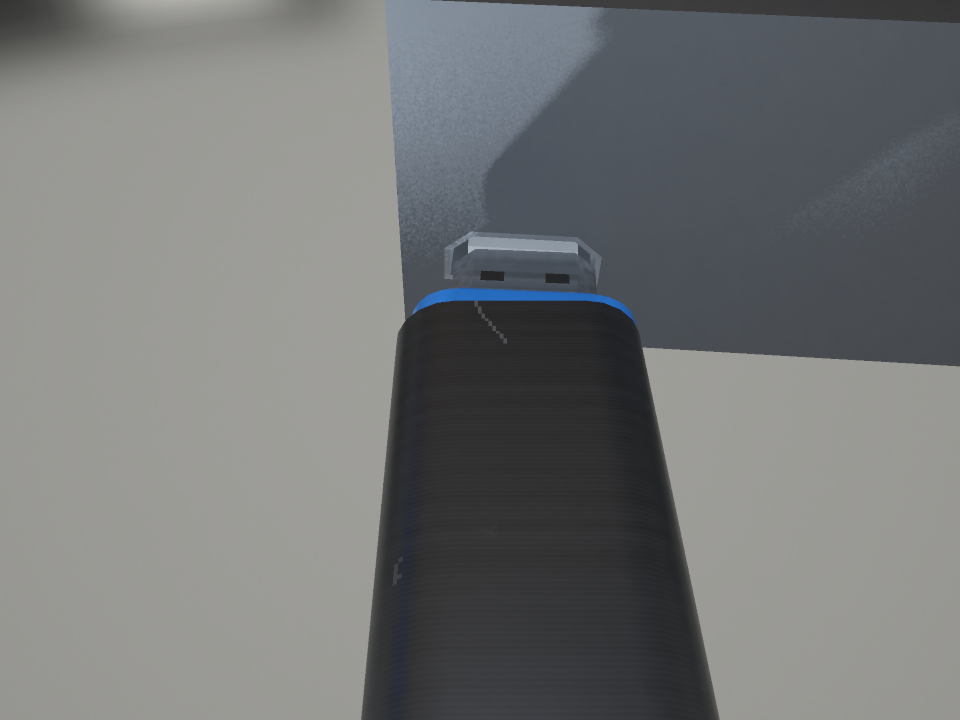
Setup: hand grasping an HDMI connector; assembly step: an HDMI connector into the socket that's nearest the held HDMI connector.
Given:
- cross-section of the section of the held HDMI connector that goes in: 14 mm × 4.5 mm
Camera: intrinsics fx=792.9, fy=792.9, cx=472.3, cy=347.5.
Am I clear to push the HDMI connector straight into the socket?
Yes. It's lined up and straight, so slide it straight in.
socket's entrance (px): [522, 259]
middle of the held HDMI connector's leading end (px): [524, 266]
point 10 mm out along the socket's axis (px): [519, 327]
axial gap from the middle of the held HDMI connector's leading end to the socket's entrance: 1.0 mm
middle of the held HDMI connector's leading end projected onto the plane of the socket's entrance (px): [524, 260]
